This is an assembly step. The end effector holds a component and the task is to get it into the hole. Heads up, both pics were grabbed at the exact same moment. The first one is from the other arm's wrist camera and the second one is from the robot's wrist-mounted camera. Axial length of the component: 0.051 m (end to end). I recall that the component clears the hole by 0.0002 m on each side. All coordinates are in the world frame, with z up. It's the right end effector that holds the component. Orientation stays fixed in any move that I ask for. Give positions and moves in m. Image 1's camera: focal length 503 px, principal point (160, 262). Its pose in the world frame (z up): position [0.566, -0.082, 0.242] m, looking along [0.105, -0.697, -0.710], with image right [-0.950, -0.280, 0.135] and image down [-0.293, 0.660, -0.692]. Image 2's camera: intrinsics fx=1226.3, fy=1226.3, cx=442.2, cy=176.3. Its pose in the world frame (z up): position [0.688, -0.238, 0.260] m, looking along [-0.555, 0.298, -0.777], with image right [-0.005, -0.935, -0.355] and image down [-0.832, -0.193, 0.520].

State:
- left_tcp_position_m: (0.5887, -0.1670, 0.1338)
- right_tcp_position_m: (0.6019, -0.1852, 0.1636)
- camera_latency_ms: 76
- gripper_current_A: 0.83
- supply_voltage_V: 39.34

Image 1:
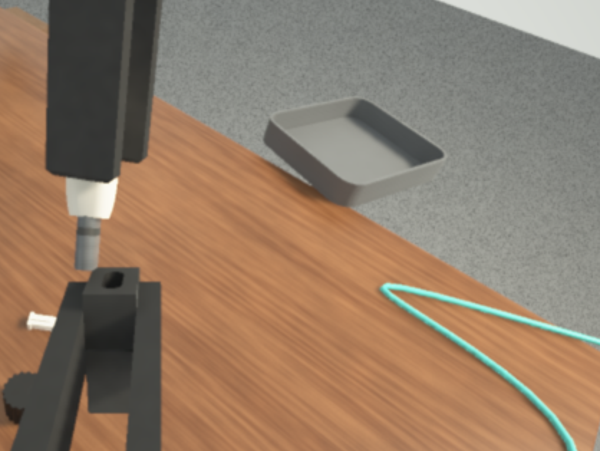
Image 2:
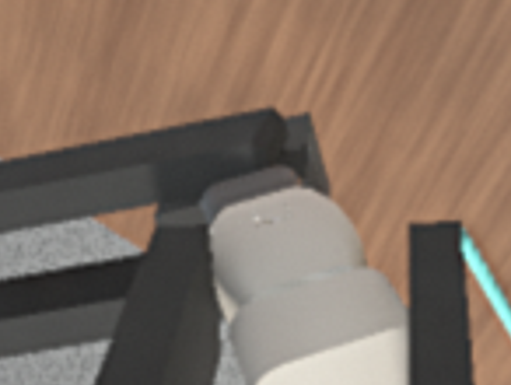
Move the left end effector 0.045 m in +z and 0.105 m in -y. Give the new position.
(0.5887, -0.2720, 0.1788)
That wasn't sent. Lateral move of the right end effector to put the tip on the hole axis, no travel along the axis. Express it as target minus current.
(-0.0075, 0.0006, 0.0025)
